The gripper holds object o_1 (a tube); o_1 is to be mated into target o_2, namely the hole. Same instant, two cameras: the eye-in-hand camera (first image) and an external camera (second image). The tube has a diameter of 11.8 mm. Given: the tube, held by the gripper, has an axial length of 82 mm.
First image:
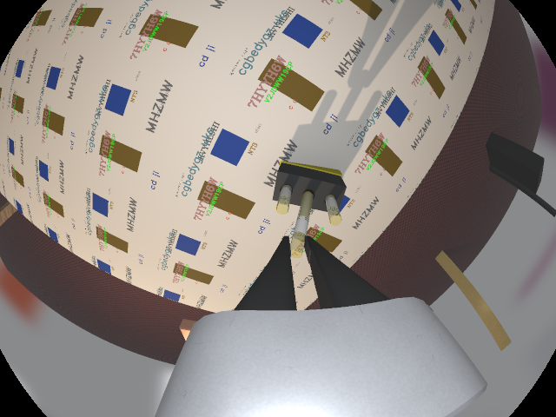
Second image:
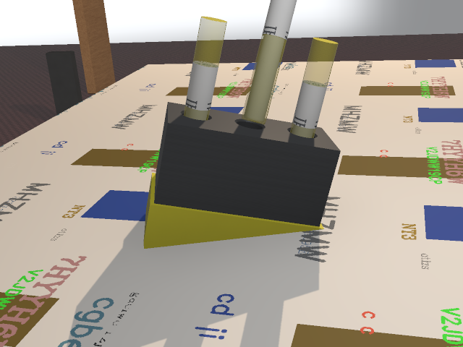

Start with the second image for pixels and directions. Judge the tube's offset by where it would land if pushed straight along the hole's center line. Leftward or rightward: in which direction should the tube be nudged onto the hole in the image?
Leftward
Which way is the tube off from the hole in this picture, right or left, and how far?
Right, 1.2 mm
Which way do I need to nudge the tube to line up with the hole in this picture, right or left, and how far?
Left, 1.2 mm
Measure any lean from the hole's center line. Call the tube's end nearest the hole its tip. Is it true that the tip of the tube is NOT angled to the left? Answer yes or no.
no
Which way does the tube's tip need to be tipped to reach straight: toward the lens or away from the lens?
Away from the lens, by 15.5°.
